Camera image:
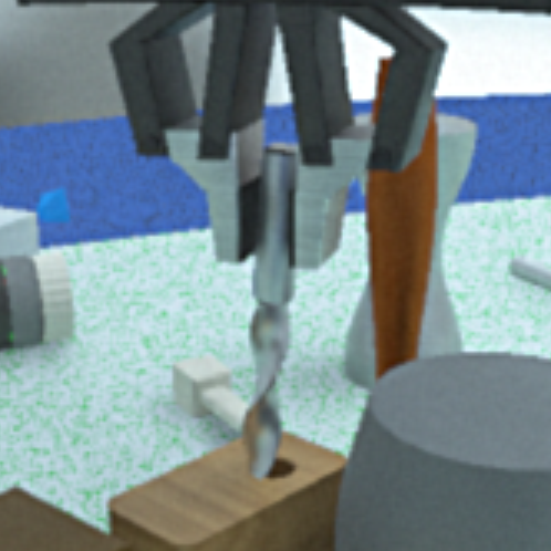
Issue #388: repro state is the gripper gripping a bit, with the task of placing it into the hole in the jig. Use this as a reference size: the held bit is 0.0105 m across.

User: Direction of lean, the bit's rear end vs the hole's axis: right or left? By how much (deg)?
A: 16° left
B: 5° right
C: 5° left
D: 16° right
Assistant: B
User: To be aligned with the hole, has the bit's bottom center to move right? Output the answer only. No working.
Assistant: Yes
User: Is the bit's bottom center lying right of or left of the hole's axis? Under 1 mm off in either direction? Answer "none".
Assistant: Left
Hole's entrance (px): [272, 467]
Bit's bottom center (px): [258, 469]
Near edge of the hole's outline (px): [272, 478]
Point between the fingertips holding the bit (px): [279, 254]
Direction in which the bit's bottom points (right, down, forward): [-0.06, 0.91, 0.41]
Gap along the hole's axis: 0.4 mm
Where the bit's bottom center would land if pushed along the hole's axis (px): [258, 470]
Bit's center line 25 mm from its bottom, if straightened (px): [257, 380]
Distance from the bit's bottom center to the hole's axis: 4.2 mm
